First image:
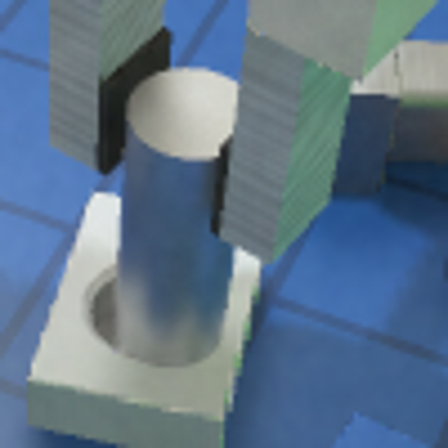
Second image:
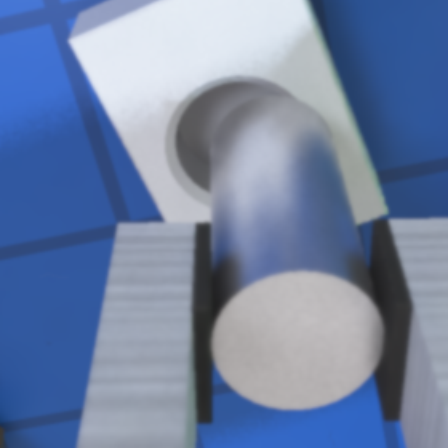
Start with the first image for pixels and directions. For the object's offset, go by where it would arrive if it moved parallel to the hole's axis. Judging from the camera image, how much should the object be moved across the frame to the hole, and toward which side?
4.8 mm toward the left

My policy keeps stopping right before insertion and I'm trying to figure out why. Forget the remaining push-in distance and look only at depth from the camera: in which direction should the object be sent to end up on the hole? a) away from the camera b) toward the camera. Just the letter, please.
a

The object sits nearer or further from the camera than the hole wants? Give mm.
Nearer, 4.7 mm.

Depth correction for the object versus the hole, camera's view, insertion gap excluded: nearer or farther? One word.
farther
